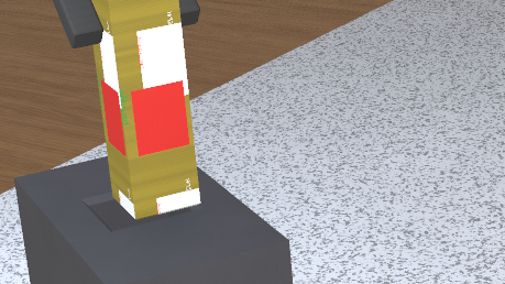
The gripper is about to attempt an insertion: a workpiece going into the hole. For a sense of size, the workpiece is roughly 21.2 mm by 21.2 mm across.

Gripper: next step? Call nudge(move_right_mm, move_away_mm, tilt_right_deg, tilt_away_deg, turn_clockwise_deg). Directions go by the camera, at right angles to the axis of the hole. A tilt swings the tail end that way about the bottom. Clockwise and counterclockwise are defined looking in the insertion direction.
nudge(-5.0, 15.8, 0, 0, 0)
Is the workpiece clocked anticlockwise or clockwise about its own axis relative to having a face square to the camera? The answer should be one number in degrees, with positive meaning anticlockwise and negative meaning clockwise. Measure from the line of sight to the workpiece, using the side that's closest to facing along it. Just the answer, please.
18
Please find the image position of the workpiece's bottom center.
[156, 201]
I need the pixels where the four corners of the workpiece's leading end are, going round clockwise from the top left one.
[115, 198], [174, 184], [198, 204], [137, 220]
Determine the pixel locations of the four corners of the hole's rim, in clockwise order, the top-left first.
[88, 200], [164, 181], [194, 207], [114, 228]
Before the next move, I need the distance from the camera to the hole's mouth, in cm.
46.5 cm
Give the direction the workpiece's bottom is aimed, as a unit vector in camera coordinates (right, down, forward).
[0.09, 0.94, 0.34]
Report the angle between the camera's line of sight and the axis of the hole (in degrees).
68°
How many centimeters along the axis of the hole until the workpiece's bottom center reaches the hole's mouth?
0.66 cm
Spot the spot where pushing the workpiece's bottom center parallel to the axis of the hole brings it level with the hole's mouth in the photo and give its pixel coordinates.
[158, 221]
